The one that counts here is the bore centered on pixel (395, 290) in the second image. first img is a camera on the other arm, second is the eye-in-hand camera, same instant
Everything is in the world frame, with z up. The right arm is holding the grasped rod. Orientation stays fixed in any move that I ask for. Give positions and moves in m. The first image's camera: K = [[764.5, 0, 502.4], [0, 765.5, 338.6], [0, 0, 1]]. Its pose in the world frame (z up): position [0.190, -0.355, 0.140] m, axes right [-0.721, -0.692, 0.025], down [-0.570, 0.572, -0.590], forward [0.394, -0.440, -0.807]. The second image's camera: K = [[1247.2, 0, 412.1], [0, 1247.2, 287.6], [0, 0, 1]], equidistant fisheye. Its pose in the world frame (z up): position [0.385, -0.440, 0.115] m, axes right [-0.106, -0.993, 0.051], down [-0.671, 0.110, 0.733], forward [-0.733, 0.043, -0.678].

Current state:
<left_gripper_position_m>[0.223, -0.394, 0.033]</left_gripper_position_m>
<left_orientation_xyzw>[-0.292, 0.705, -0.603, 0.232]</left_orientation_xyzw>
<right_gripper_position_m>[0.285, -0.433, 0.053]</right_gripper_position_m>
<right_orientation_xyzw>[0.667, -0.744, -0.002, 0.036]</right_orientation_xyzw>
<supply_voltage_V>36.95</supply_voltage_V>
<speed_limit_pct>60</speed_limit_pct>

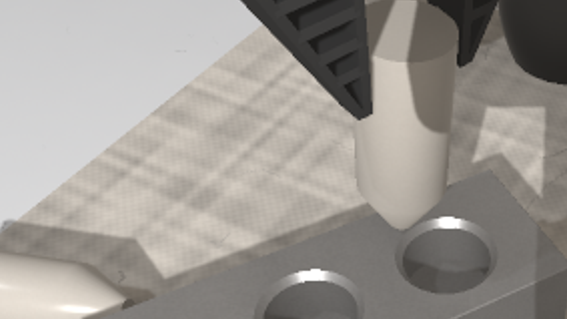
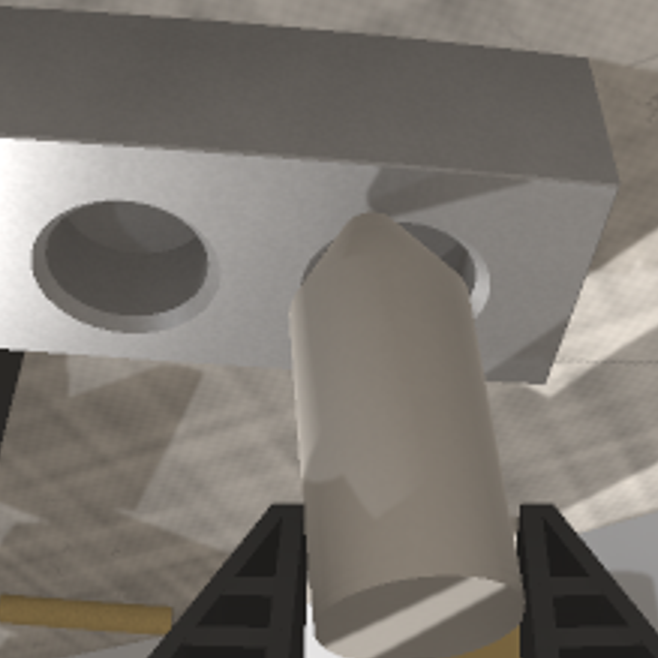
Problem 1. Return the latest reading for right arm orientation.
[0.667, -0.744, -0.002, 0.036]
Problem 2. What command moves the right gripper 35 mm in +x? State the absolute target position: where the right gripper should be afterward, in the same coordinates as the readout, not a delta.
[0.320, -0.433, 0.053]
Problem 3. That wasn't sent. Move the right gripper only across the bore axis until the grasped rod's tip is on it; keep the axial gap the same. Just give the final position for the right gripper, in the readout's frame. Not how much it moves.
[0.272, -0.434, 0.053]
